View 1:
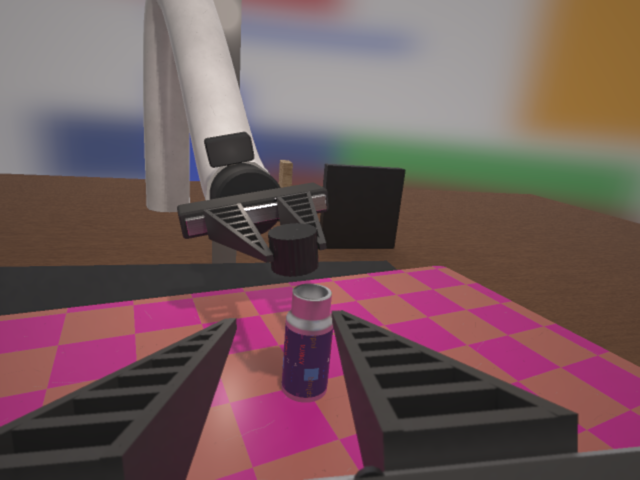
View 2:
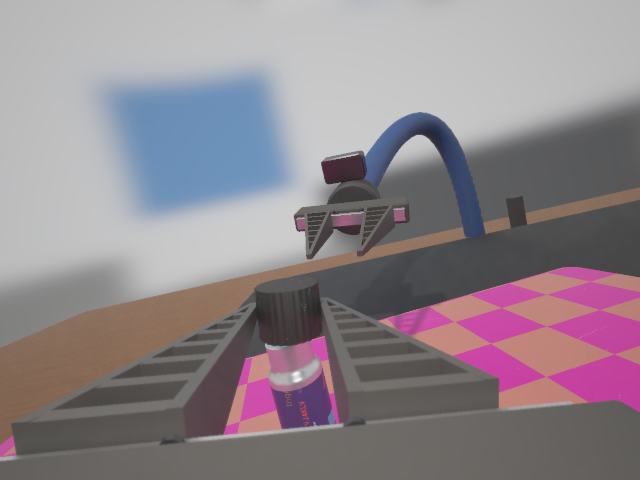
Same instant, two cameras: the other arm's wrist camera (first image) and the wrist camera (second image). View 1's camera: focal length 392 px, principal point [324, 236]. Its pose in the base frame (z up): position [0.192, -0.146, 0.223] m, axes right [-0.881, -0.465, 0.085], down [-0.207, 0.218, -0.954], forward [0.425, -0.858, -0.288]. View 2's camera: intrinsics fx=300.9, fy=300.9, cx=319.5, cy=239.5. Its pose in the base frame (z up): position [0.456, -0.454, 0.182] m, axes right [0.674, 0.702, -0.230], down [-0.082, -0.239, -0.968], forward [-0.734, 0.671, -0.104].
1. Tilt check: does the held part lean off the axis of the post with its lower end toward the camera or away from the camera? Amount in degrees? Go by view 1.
away, 3.5 degrees
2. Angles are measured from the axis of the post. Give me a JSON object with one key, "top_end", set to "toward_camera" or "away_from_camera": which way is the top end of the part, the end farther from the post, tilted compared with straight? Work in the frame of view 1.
{"top_end": "toward_camera"}
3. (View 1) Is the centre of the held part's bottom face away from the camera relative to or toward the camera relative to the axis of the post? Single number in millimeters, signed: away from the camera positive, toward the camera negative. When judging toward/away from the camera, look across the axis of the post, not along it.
+17
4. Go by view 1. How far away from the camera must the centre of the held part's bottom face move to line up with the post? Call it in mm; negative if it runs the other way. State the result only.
-17
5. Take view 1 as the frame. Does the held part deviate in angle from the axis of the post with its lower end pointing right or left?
right
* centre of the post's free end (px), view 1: [312, 291]
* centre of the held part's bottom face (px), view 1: [295, 266]
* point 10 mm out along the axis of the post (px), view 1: [313, 277]
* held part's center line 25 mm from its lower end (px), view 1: [292, 232]
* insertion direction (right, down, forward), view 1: [-0.09, 0.95, 0.29]
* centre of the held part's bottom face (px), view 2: [291, 332]
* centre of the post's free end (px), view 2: [286, 337]
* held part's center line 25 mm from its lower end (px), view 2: [286, 286]
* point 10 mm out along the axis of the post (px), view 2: [282, 322]
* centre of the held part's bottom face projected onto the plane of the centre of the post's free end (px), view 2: [296, 350]
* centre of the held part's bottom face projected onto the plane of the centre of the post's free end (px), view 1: [294, 279]
